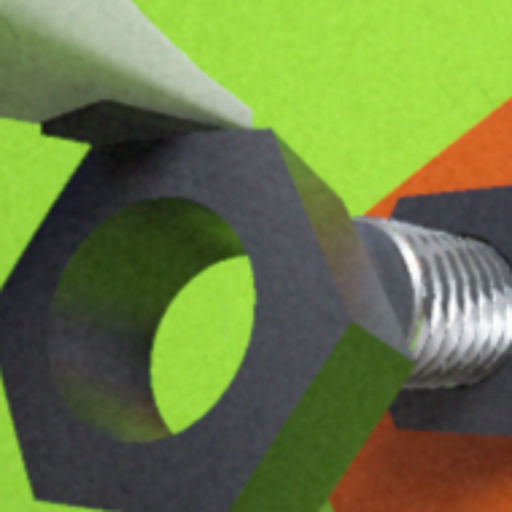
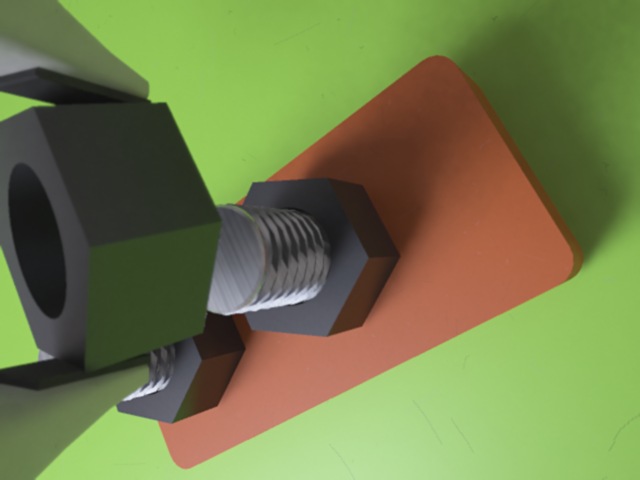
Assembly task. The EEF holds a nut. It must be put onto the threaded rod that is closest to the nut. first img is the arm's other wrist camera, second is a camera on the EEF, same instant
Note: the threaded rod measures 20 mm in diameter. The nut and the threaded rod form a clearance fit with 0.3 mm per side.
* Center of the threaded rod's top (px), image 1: (347, 302)
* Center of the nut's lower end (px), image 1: (238, 357)
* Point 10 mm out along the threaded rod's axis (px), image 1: (286, 297)
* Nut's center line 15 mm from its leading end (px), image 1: (156, 321)
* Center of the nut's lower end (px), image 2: (155, 220)
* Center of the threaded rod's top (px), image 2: (218, 258)
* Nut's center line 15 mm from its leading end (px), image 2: (51, 239)
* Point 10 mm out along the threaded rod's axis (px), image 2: (177, 260)
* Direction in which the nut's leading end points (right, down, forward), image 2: [0.72, -0.19, 0.67]
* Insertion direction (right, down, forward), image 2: [0.50, 0.01, 0.87]
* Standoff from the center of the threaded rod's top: 16 mm
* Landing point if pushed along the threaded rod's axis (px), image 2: (223, 223)
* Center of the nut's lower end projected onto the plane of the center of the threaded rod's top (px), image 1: (339, 357)
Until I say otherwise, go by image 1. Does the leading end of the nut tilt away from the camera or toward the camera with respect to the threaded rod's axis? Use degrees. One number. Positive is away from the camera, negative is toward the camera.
+17
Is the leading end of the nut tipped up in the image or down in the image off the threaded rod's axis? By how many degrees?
Down, 12 deg
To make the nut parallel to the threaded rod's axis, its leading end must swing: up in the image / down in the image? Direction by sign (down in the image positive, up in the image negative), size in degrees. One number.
-12
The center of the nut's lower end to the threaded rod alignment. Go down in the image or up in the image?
Up
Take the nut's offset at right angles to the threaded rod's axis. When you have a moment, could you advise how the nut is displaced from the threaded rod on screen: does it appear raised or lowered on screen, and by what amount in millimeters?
Lowered, 6 mm
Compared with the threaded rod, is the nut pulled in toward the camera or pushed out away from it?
Pushed out
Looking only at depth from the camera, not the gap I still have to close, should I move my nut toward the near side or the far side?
Toward the near side.
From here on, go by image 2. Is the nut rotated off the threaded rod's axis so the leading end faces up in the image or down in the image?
Up
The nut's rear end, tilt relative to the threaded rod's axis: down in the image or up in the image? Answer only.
Down
